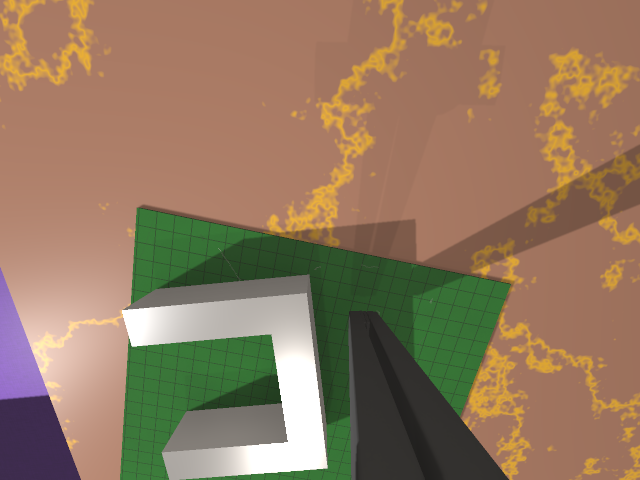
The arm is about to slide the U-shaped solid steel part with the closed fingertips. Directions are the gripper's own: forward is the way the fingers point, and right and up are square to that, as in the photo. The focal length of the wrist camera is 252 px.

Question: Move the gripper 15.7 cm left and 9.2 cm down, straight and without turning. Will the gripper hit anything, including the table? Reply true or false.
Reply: true

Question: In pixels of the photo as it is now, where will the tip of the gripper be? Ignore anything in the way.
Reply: (136, 431)

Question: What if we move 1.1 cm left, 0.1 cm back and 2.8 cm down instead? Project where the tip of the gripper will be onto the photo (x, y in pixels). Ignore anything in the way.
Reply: (342, 358)
